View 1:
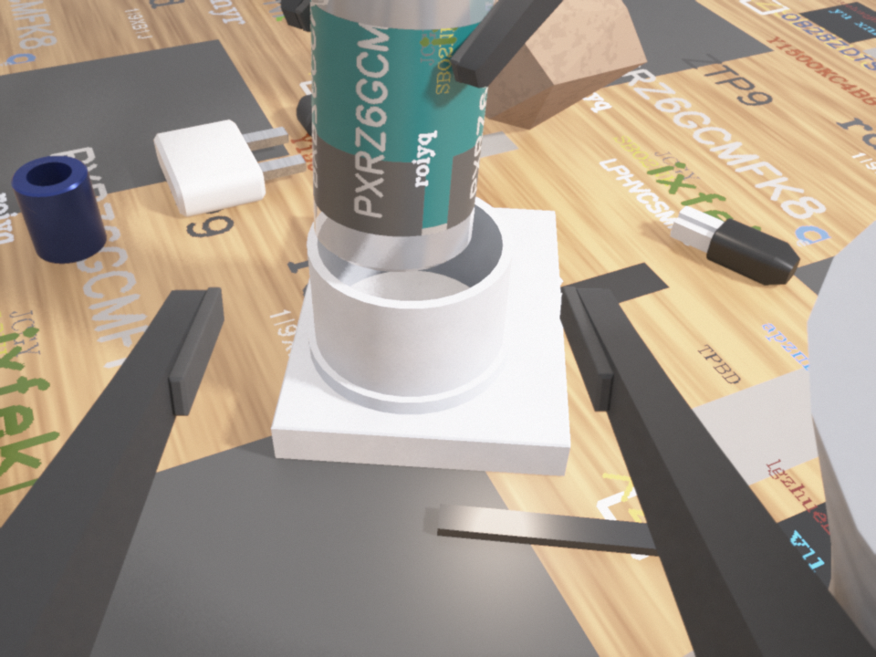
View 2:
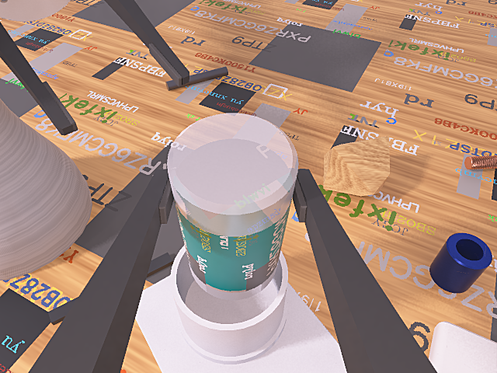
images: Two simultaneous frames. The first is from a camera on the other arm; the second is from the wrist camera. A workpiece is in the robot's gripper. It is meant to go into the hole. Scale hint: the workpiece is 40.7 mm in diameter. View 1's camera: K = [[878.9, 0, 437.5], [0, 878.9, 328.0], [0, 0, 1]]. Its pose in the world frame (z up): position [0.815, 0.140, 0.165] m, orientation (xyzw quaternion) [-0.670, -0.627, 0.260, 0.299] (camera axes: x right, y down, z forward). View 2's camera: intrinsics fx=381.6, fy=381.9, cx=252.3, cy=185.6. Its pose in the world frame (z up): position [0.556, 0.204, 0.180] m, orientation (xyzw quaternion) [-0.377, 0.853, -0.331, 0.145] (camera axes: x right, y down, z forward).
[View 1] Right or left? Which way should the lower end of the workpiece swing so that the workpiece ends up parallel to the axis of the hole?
right

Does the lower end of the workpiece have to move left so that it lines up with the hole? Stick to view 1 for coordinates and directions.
no

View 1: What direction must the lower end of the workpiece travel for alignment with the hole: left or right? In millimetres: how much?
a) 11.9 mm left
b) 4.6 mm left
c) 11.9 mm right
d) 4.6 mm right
d

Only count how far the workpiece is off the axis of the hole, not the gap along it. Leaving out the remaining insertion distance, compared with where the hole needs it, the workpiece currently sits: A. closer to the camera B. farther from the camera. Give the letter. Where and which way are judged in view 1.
A

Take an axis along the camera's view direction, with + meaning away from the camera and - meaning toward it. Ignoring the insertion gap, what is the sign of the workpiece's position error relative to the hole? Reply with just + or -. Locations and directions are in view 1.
-

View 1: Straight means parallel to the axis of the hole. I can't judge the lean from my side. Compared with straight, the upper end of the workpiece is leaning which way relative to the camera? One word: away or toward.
away

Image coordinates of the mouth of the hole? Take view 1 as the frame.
(410, 239)

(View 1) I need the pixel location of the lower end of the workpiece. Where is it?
(393, 233)

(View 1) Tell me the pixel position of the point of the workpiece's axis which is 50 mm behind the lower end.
(402, 41)

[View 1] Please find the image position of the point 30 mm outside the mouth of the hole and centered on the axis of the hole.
(411, 140)

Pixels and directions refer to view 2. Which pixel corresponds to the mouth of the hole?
(229, 272)

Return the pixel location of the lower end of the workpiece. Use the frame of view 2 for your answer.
(233, 258)

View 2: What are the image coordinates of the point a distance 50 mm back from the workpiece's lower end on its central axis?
(233, 198)

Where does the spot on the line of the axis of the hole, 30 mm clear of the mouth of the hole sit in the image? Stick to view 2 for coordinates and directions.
(226, 234)

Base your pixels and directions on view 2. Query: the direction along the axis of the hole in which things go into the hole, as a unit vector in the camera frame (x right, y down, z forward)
[0.00, 0.67, 0.74]

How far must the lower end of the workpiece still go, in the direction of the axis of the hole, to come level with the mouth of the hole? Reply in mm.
4.0 mm

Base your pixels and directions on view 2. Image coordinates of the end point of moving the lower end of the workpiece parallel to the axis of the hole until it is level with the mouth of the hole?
(234, 263)

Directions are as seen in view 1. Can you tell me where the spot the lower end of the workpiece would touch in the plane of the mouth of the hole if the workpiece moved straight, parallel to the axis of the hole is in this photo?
(393, 245)

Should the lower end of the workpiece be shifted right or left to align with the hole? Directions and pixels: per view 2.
left

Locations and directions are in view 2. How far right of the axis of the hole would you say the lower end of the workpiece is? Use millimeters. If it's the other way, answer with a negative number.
+2.5
